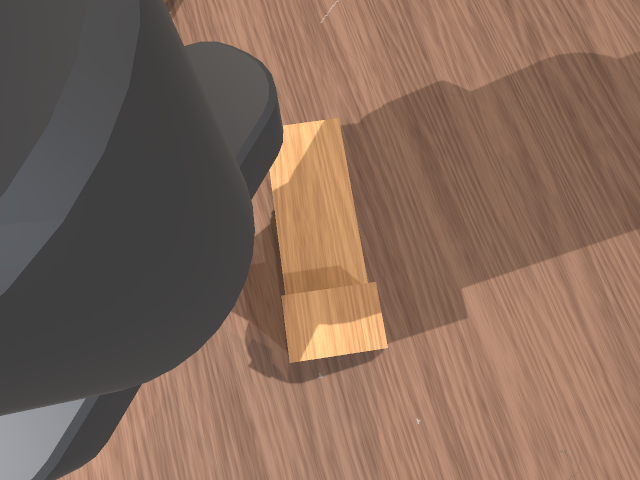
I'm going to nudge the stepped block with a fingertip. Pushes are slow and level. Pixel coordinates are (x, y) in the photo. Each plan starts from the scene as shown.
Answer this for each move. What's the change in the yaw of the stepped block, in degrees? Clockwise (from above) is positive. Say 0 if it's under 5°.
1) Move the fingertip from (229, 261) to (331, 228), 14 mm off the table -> 31
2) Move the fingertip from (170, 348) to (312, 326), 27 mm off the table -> -25
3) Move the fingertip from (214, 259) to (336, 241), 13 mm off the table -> 31
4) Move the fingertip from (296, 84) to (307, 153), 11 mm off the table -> 0
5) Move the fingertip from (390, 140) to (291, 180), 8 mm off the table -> -38
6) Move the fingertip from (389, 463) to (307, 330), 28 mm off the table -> 8
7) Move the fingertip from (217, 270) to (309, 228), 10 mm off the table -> 31
